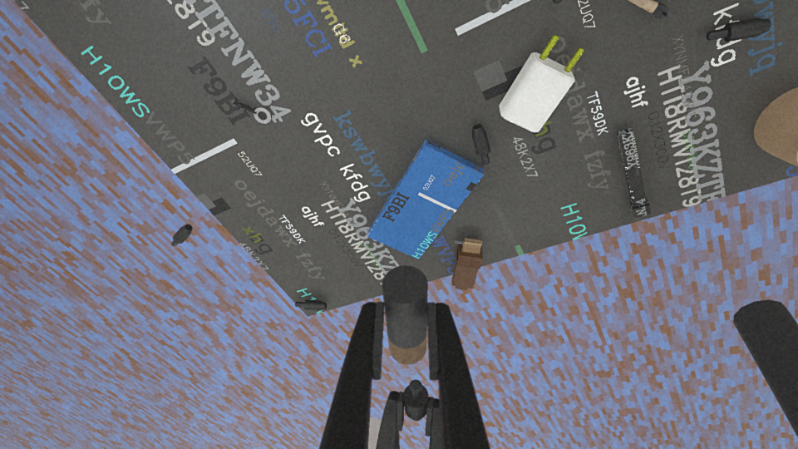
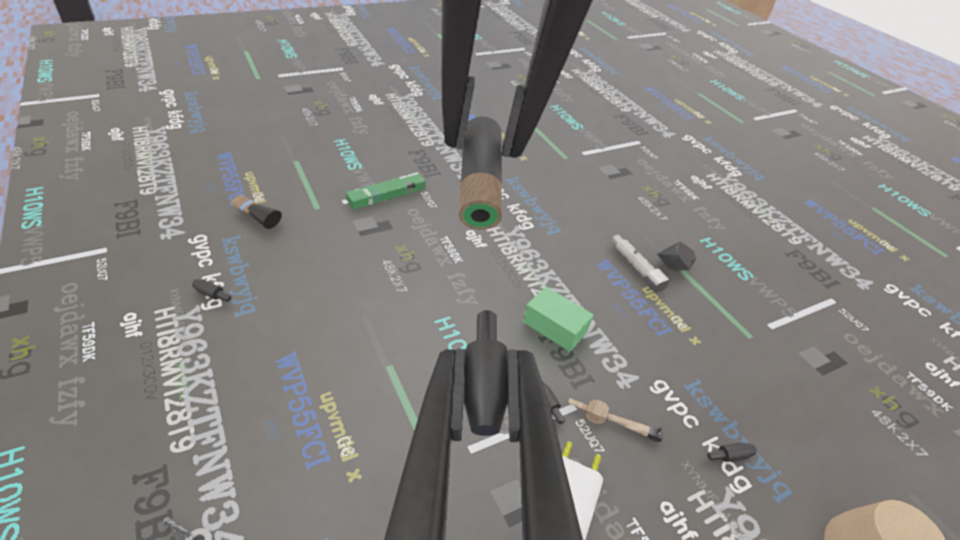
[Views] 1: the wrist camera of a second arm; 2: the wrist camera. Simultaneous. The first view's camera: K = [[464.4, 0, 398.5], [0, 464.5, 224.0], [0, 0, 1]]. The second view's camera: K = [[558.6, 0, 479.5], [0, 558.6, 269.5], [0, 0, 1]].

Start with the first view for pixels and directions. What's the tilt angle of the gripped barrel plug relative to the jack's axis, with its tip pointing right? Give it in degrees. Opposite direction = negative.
0
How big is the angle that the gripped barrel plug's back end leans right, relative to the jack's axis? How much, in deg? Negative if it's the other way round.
0
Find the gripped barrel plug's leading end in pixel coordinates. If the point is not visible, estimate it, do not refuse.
[415, 385]
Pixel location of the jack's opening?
[407, 346]
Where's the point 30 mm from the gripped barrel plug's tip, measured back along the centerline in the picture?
[416, 410]
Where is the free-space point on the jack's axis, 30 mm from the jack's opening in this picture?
[409, 380]
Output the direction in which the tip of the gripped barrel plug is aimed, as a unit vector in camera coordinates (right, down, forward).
[-0.04, -0.66, -0.75]
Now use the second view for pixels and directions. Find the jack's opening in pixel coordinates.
[480, 215]
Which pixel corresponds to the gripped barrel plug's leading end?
[486, 313]
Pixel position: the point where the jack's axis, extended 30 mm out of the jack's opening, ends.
[478, 295]
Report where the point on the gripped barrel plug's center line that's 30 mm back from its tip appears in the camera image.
[485, 419]
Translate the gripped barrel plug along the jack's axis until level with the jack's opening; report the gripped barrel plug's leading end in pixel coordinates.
[488, 217]
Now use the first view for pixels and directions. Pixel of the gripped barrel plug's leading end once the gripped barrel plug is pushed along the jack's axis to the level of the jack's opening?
[414, 345]
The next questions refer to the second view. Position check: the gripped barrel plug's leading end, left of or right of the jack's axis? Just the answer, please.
Right
